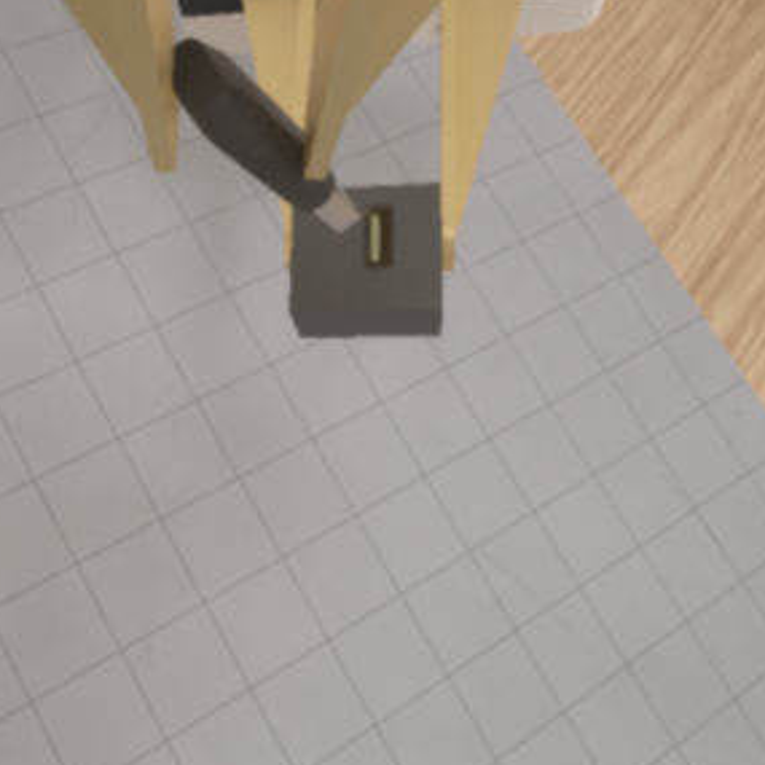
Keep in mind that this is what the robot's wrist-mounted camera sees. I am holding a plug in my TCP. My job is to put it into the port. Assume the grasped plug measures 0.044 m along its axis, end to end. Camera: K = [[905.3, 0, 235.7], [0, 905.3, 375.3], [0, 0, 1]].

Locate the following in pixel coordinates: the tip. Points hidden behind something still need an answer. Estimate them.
(333, 199)

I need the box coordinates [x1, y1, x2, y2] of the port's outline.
[365, 206, 392, 267]

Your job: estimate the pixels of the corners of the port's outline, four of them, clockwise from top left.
(366, 207), (392, 206), (392, 266), (365, 267)

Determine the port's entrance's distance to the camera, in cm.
18.3 cm

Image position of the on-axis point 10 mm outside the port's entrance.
(376, 215)

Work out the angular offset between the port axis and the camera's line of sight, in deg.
23 degrees

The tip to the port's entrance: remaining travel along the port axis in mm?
29 mm

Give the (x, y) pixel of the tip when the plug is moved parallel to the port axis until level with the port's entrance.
(346, 261)

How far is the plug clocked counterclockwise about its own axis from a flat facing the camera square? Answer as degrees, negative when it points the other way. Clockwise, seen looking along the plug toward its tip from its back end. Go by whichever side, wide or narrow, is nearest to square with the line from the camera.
-14

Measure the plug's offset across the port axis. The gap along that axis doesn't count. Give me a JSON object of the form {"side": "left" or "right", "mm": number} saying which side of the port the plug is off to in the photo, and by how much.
{"side": "left", "mm": 7}

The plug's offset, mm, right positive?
-7 mm

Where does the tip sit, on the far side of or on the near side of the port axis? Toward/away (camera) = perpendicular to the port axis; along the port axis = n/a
Near side

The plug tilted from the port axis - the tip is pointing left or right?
Right

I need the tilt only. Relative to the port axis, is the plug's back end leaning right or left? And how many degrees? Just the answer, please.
Left, 18 degrees

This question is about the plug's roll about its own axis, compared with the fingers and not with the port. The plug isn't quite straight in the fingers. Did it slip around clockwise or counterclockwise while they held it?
It slipped around counterclockwise, 31 degrees.

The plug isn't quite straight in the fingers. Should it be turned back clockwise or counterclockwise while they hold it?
It should be turned back clockwise, 31 degrees.

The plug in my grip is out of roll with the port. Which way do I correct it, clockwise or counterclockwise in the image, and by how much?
Clockwise, by 30°.

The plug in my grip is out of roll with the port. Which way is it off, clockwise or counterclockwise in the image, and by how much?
Counterclockwise, by 30°.

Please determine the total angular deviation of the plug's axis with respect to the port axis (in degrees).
18 degrees
